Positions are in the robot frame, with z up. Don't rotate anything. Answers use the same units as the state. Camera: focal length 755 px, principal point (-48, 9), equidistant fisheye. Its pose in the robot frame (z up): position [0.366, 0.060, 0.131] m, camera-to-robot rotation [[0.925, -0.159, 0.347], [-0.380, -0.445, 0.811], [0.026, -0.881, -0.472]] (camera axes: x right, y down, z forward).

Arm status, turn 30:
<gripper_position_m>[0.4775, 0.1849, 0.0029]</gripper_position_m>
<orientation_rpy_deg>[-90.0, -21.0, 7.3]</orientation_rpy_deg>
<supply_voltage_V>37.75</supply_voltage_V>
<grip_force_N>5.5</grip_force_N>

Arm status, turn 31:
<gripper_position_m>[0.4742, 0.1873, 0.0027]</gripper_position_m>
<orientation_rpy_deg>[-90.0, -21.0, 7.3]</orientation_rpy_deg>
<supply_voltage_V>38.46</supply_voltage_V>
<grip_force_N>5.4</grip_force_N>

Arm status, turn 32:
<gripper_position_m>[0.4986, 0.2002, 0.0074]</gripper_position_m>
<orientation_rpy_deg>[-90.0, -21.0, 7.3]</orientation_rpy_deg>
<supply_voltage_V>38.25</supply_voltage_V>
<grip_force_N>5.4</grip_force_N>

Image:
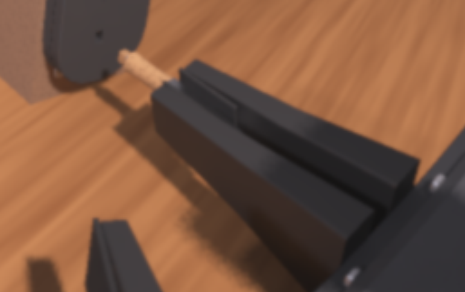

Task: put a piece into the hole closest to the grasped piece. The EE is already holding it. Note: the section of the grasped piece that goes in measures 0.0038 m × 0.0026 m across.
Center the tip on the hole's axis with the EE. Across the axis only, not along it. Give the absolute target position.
[0.4996, 0.2003, 0.0073]

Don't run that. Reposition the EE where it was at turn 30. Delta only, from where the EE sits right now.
[-0.0211, -0.0153, -0.0045]

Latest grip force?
5.4 N
